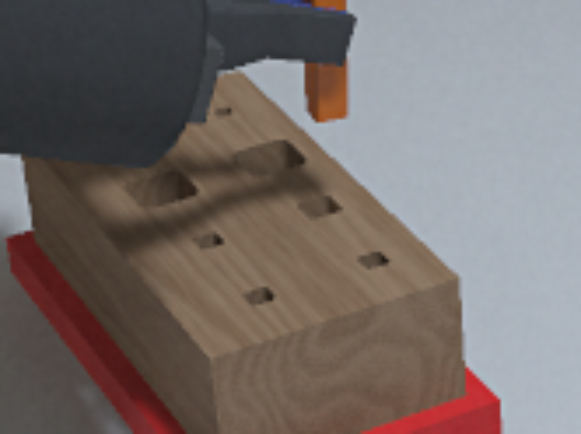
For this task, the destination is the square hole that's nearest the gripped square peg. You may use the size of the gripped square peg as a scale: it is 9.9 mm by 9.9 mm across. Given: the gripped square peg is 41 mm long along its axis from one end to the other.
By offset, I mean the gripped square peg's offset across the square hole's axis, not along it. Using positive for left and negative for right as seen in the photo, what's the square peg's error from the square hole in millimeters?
-4.4 mm
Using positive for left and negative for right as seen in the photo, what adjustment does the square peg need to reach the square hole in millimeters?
+4.4 mm
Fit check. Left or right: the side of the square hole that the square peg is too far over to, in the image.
Right
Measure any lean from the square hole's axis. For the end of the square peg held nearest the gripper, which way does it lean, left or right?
right
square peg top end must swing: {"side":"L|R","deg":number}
{"side":"L","deg":3}
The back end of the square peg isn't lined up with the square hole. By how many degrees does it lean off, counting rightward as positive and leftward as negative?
+3°
